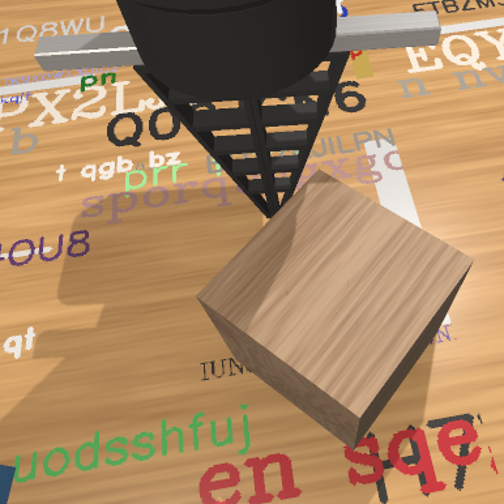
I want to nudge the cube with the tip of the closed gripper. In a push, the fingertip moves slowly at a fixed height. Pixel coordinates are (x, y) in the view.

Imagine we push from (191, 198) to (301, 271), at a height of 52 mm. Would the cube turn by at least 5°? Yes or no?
No
